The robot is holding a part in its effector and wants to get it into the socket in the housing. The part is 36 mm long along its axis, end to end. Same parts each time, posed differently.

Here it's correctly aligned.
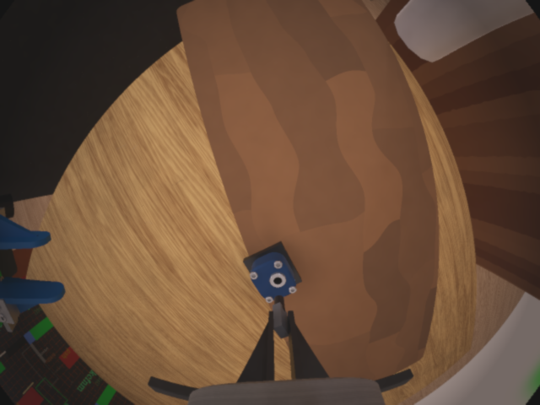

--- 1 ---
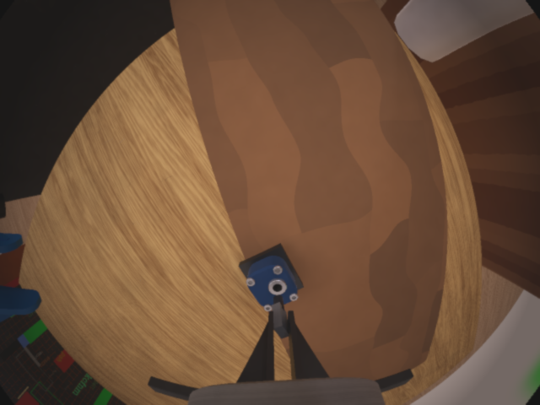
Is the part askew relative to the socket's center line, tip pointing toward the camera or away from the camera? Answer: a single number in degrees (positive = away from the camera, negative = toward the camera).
-1
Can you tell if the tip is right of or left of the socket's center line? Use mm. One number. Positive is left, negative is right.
0.3

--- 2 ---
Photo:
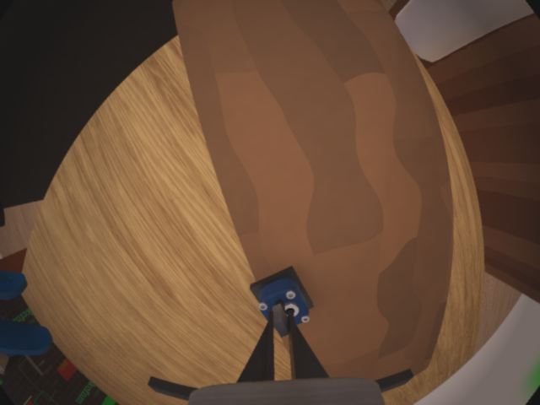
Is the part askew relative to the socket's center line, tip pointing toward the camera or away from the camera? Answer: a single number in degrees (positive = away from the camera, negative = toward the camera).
10
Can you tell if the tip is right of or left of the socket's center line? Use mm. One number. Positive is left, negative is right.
6.9

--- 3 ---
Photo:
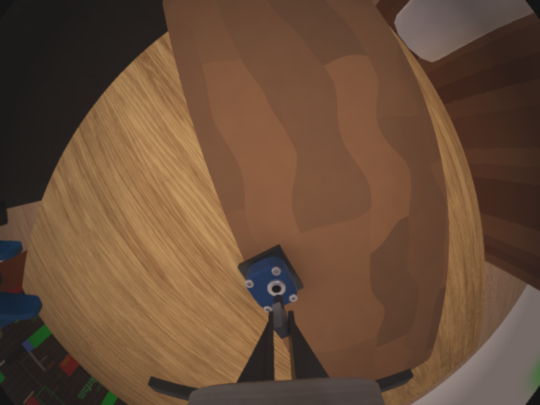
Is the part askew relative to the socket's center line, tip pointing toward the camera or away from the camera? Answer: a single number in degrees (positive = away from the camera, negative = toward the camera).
-2
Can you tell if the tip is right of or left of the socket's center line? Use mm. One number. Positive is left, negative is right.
-0.8

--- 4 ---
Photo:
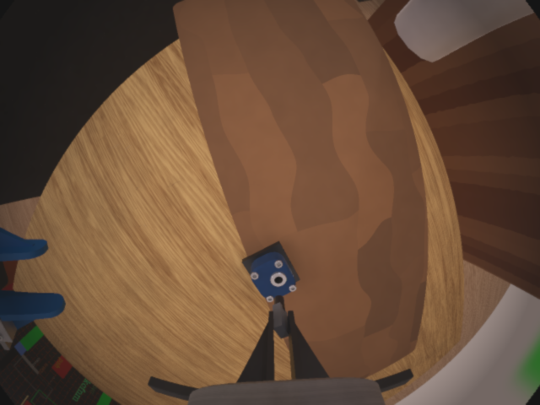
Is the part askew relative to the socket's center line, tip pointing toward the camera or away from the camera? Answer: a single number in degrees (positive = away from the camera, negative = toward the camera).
1
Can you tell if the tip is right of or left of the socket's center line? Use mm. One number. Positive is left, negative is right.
3.0

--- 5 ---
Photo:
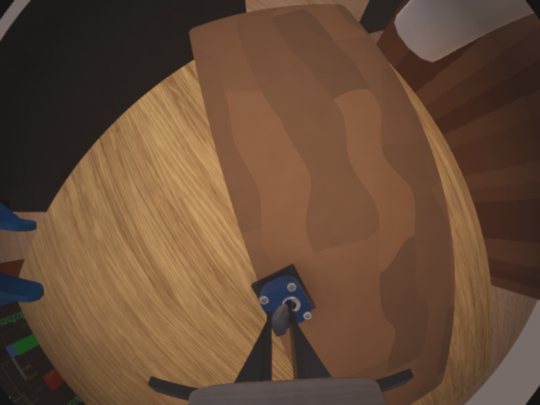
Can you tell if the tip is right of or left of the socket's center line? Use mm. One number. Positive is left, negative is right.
1.0

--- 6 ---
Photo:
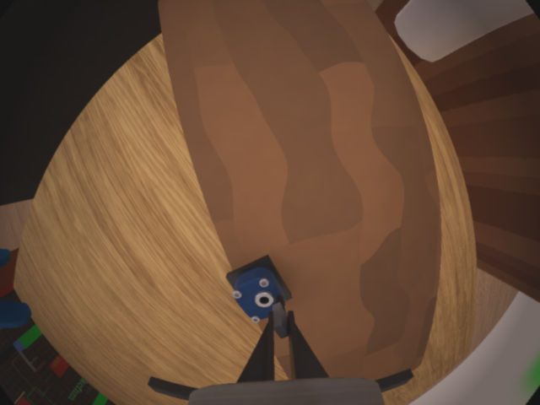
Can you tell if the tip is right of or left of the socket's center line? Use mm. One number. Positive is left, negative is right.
-11.1
